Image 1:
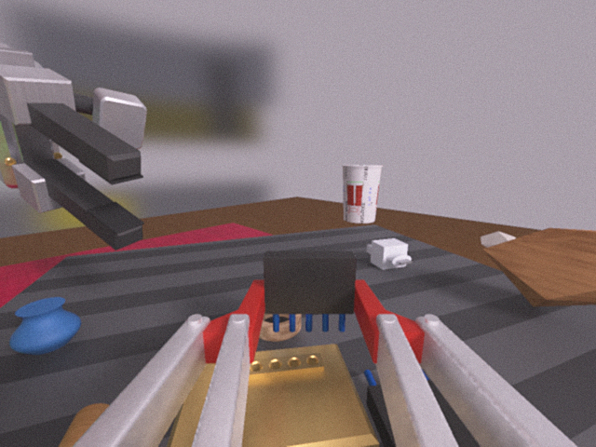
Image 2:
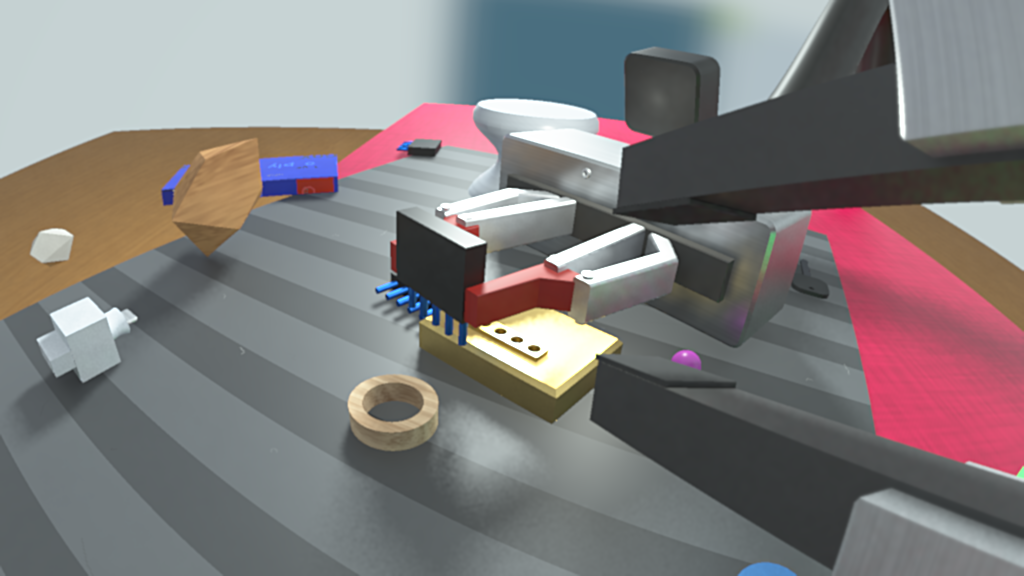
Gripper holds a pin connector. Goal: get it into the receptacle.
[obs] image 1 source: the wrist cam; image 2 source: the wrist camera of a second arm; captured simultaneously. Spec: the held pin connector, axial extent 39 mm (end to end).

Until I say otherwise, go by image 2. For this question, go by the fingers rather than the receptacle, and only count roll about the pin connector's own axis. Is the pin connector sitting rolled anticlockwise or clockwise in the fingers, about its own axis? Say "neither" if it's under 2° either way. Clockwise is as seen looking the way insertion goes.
neither
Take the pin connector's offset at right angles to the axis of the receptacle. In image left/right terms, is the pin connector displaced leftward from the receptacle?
Yes
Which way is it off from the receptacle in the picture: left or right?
Left
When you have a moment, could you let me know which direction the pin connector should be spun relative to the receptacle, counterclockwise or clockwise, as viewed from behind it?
Counterclockwise
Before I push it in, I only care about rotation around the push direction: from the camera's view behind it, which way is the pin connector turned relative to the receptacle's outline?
Clockwise
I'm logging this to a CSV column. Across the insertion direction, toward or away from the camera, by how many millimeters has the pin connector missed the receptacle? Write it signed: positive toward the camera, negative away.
1
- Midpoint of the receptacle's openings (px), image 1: [275, 364]
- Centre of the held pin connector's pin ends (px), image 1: [308, 330]
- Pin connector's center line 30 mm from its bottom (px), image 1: [309, 273]
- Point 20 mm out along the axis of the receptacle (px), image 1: [274, 322]
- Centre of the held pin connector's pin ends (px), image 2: [435, 324]
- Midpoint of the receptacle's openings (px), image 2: [500, 331]
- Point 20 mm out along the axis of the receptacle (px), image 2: [504, 284]
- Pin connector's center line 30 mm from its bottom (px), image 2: [437, 250]
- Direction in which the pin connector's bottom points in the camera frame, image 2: [-0.09, 0.89, 0.46]
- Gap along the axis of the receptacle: 3 mm
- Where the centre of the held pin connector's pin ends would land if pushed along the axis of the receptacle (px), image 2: [435, 329]
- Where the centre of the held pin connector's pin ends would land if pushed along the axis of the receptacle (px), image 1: [308, 334]
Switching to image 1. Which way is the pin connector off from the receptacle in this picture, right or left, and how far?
Right, 15 mm
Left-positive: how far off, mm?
-15 mm
